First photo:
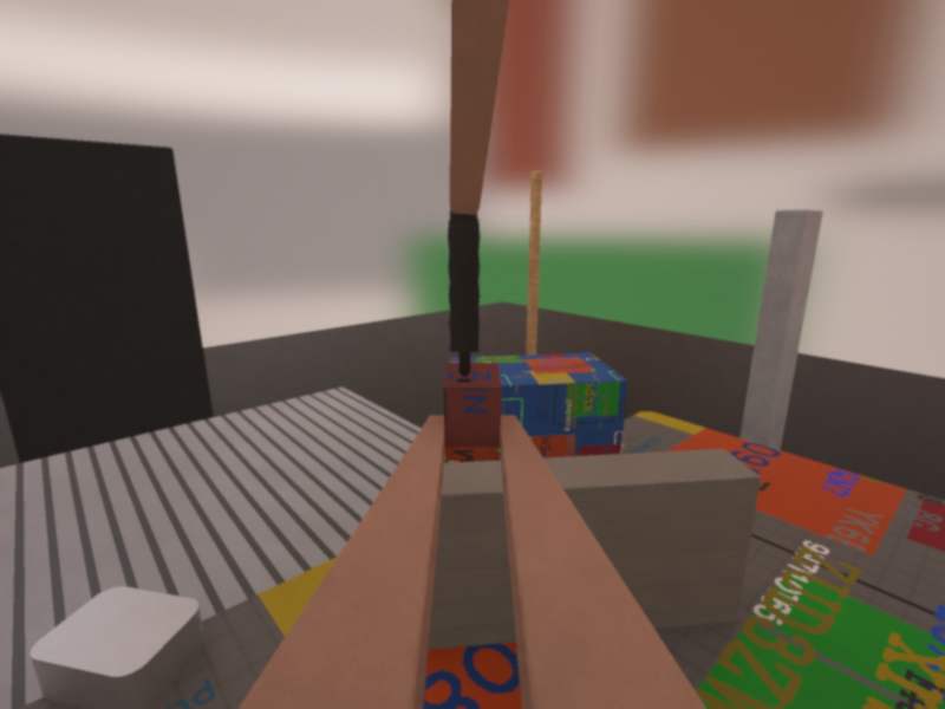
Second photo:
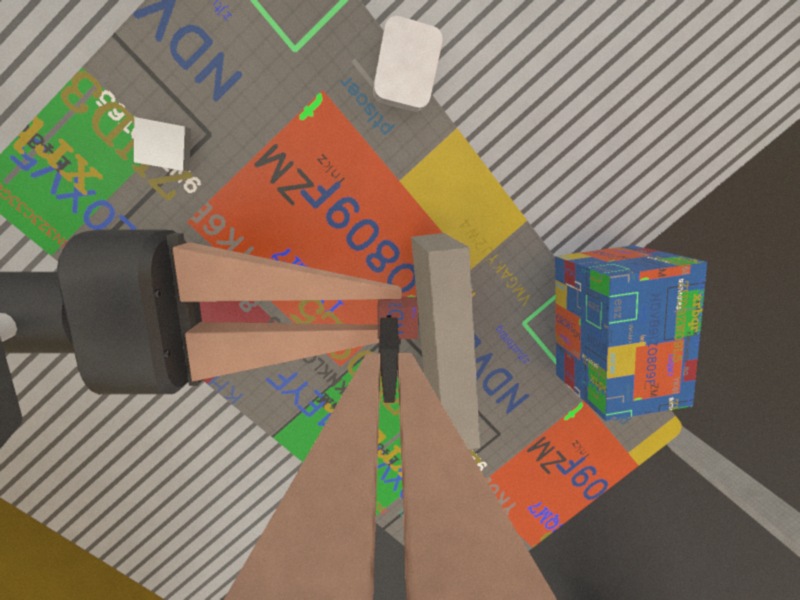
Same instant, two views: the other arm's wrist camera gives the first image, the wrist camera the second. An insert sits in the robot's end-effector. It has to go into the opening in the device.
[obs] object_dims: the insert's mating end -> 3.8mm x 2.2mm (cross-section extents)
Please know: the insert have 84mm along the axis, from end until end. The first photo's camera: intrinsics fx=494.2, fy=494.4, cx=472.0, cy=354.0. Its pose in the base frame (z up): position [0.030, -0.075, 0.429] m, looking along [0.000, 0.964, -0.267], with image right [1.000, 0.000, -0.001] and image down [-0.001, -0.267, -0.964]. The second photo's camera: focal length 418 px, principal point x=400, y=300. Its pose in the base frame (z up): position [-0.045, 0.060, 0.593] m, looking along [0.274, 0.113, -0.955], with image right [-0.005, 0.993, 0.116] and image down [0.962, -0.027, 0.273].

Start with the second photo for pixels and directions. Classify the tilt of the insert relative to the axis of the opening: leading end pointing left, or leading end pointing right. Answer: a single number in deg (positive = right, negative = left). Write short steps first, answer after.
Leading end at x=388, y=320
50 mm back along its center line: x=389, y=357
If it were straight, that would be at x=389, y=357
The difference has a component of 0.1 px right
At about 2.35 px/mm, that's 0.1 / 2.35 = 0.0 mm
Its back end leans asin(0.0 / 50) = 0° that way
Answer: 0

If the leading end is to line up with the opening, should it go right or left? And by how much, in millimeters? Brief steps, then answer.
Leading end at x=388, y=320, opening at x=389, y=318
Gap along the axis ≈ 1.7 mm
Pushed straight in, it lands at x=388, y=319
Its miss has a component of 0.1 px left
Scale that way ≈ 1.84 px/mm
Offset = 0.1 / 1.84 = 0.1 mm
Answer: right, 0.1 mm

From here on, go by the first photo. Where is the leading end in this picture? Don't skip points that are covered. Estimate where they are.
x=464, y=375

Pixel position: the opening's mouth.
x=464, y=380

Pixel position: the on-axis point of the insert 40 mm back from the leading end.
x=464, y=252

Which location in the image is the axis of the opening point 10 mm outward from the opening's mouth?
x=464, y=351

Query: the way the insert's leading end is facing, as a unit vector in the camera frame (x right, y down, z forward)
[0.00, 0.94, 0.35]

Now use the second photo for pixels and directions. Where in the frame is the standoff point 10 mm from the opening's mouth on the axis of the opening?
x=389, y=324

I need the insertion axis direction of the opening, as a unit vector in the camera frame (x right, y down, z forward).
[-0.03, -0.28, 0.96]

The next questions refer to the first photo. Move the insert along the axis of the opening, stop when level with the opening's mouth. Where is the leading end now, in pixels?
x=464, y=380
